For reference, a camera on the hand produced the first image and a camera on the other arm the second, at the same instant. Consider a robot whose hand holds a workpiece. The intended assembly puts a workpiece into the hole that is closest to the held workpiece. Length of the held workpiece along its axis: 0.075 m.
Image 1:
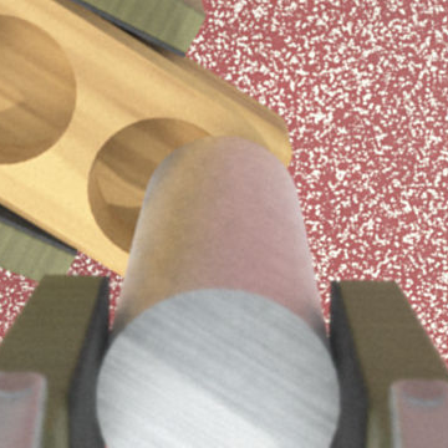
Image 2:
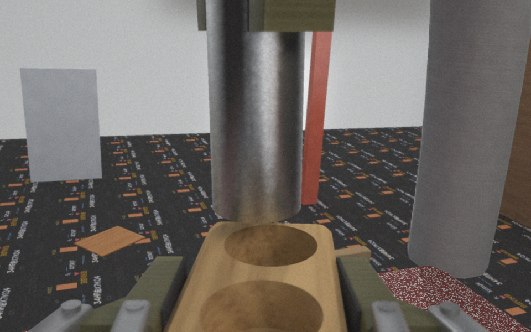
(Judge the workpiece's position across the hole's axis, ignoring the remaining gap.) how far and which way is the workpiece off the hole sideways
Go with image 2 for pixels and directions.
5 mm left

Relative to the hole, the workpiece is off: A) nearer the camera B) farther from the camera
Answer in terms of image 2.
B
